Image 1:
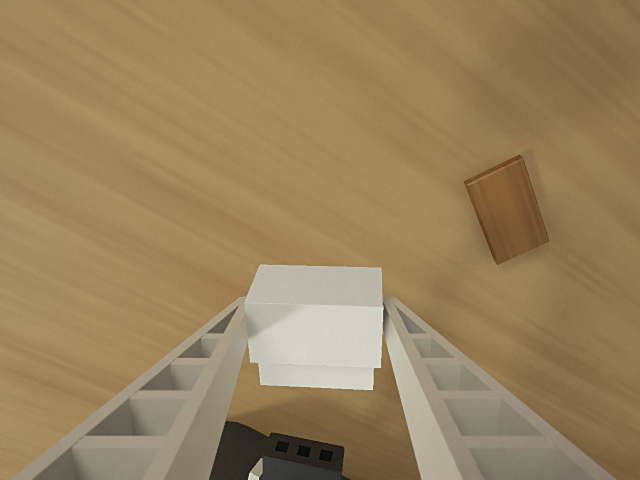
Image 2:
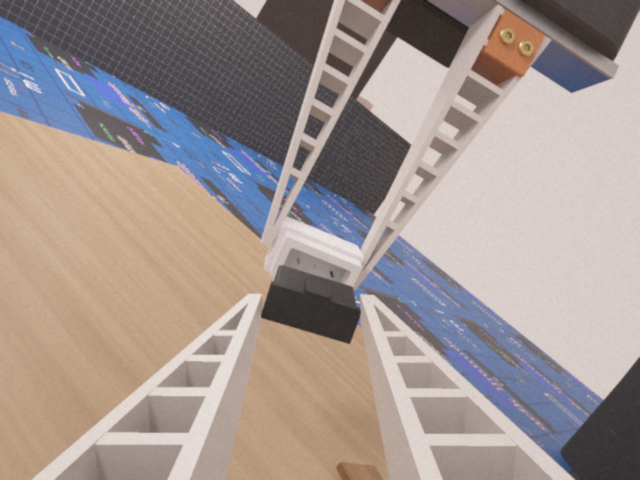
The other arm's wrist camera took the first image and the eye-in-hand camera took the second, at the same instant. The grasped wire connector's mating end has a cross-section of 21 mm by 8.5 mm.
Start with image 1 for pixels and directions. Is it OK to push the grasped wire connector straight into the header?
Not yet. Swing the grasped wire connector's back end 4° to the right and 3° nearer to the camera, pivoting on its leading end. Roll it 6° clockwise, as seen from its back end. Move the grasped wire connector 0.5 cm to the right and 0.2 cm further from the camera. Then slide it straight in.

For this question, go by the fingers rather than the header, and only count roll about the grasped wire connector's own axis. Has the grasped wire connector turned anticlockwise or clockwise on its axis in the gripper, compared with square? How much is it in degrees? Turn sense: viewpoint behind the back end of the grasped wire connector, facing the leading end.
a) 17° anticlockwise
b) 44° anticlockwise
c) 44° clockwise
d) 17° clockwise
d
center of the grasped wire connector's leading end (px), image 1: (304, 451)
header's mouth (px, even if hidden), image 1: (318, 367)
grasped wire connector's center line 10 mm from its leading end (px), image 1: (302, 475)
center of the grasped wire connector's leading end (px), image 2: (312, 289)
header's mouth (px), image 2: (316, 271)
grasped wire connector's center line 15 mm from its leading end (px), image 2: (311, 311)
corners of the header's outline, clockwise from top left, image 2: (291, 247), (351, 271), (340, 295), (280, 271)
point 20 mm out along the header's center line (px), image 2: (321, 293)
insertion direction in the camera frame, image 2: [-0.08, -0.25, 0.96]
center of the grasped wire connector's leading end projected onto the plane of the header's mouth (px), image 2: (306, 260)
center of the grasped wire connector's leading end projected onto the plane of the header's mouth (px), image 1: (300, 372)
